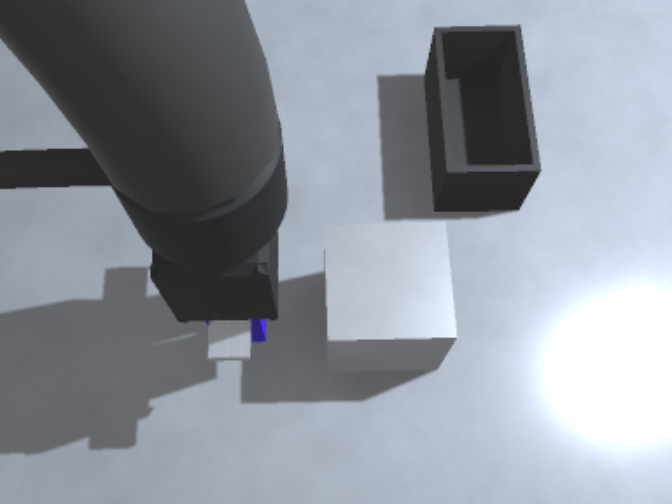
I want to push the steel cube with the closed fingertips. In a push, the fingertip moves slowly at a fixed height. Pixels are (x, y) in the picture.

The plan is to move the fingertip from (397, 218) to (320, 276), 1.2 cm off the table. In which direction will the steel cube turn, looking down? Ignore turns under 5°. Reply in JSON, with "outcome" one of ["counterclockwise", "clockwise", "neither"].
{"outcome": "counterclockwise"}
